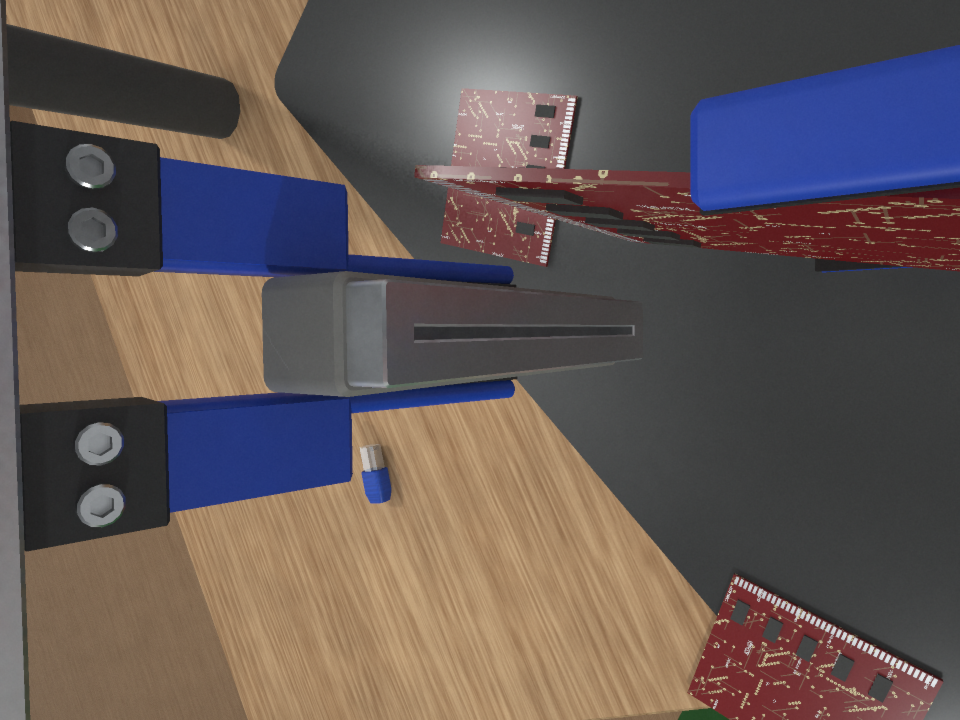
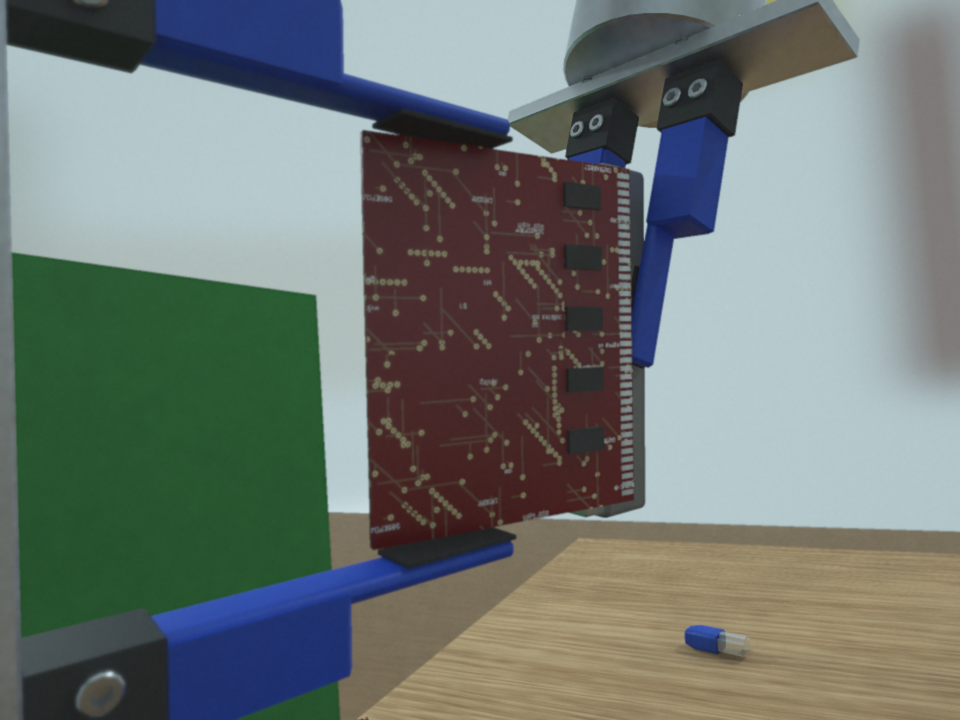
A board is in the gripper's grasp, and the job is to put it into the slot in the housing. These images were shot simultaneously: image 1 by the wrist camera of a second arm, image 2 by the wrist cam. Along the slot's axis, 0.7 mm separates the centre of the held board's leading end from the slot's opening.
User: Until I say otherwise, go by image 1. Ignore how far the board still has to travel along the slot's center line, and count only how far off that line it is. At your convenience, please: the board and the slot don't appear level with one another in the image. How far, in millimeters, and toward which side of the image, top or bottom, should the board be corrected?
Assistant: Toward the bottom, 21.8 mm

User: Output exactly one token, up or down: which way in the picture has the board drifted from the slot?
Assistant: up

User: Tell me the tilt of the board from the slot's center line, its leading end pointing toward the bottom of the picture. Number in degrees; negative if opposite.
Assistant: -10

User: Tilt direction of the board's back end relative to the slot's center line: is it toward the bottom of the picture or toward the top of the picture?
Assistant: down
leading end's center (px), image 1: x=553, y=214
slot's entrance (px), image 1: x=554, y=331
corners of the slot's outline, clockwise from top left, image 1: x=422, y=326, x=631, y=326, x=631, y=334, x=422, y=340
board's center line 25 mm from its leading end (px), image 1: x=686, y=223
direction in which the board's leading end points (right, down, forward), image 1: [-0.82, -0.18, 0.54]
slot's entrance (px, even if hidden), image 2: x=565, y=341
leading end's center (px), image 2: x=630, y=335
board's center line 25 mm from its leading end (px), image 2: x=546, y=337
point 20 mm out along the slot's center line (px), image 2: x=511, y=342
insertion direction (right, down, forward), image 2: [0.77, -0.02, 0.64]
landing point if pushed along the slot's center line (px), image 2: x=631, y=335
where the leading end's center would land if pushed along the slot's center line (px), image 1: x=549, y=214
